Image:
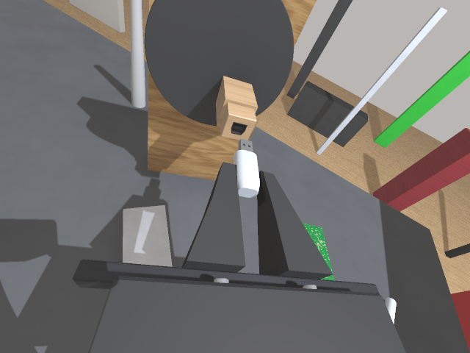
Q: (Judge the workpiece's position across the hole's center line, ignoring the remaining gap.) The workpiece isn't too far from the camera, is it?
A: Yes, it is.
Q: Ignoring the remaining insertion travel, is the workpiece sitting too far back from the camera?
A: Yes.
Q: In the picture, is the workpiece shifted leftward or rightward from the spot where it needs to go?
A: It's shifted rightward.
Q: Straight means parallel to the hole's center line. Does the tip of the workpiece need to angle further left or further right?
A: Further left
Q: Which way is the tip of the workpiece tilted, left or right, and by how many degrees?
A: Right, 3 degrees
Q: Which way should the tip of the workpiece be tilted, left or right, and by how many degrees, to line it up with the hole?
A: Left, 3 degrees
